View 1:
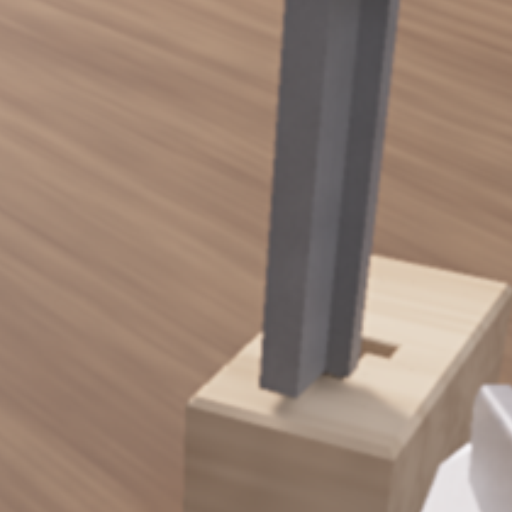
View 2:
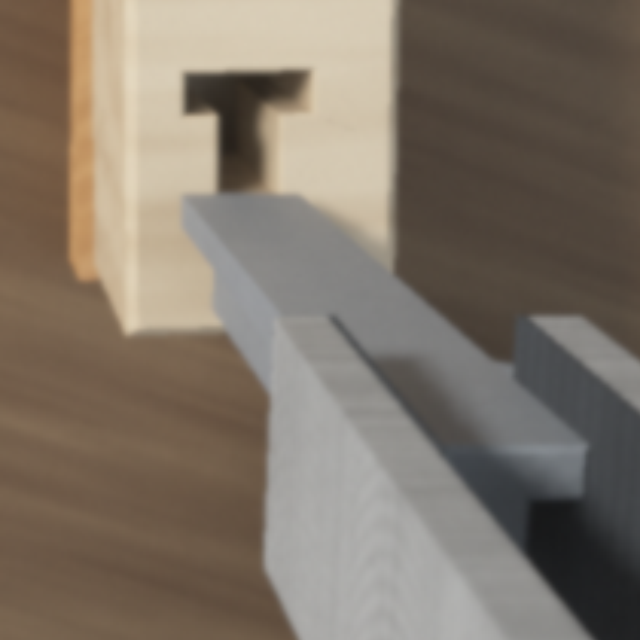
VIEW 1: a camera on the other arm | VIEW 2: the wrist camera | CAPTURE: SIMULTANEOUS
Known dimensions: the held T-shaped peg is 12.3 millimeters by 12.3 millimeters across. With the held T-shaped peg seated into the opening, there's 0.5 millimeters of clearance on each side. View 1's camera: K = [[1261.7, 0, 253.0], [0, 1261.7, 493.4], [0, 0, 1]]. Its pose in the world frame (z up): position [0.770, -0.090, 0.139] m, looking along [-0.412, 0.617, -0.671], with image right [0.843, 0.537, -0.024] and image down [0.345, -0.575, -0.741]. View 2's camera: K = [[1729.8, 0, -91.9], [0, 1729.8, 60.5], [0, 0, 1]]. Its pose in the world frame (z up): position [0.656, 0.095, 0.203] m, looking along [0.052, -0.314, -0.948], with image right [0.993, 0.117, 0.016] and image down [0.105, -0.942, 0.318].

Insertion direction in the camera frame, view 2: [-0.01, -0.15, 0.99]
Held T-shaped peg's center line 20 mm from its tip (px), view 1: (309, 230)
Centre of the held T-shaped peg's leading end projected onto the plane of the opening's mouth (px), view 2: (235, 247)
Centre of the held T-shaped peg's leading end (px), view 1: (297, 377)
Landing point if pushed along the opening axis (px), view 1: (296, 387)
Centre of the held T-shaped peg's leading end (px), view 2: (238, 251)
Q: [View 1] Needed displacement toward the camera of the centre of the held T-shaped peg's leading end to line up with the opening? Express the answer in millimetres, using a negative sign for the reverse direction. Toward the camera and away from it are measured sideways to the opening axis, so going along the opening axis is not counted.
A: -10.8
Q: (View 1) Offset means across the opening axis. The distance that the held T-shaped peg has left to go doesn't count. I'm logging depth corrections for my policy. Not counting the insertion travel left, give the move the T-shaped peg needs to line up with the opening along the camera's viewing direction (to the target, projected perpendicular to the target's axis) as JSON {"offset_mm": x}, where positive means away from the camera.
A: {"offset_mm": 10.8}
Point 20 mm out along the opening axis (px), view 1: (351, 215)
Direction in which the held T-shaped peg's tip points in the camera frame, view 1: [-0.06, 0.84, 0.53]
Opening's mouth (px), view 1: (338, 353)
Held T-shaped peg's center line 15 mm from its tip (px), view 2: (270, 288)
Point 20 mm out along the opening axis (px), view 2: (293, 177)
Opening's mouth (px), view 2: (249, 135)
